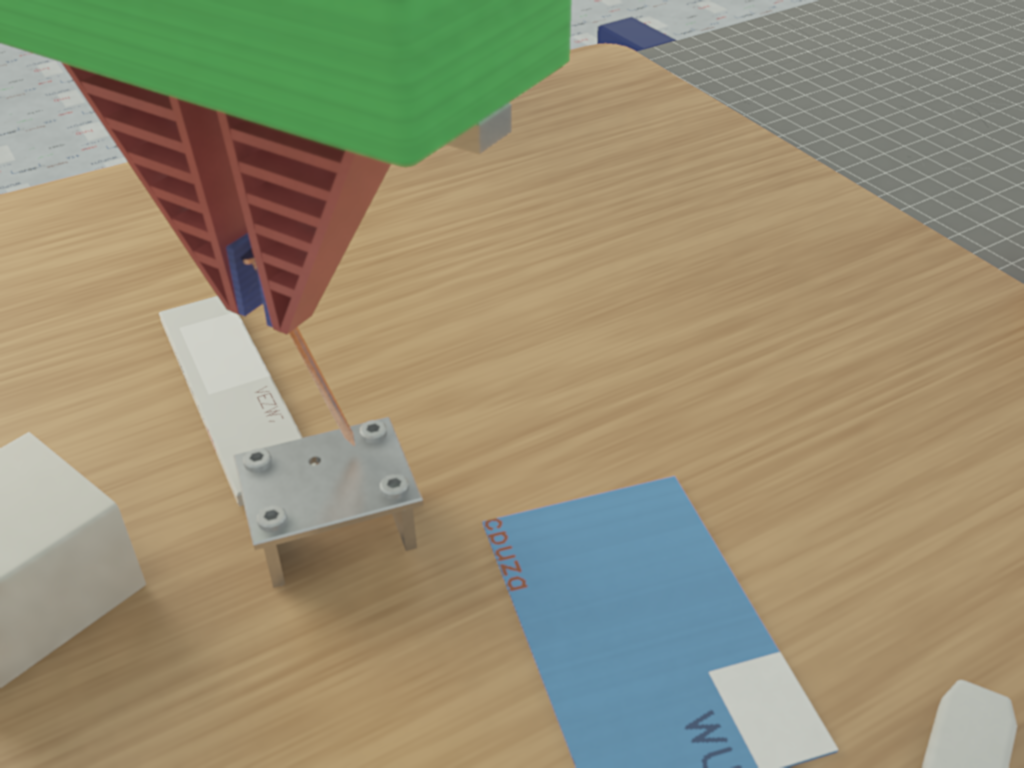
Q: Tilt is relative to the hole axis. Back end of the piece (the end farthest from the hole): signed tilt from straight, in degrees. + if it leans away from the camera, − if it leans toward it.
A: 4°

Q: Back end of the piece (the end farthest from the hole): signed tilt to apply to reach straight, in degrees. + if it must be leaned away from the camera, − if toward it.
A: -4°

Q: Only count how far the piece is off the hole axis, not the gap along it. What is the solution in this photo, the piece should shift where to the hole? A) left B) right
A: A

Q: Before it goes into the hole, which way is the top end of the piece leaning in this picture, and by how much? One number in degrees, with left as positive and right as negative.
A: 15°

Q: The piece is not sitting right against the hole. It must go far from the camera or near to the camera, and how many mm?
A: Near to the camera, by 0.9 mm.

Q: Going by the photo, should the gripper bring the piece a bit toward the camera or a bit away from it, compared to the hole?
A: A bit toward the camera, 0.9 mm.

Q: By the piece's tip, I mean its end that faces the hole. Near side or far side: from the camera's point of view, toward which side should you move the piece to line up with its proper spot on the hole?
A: Near side
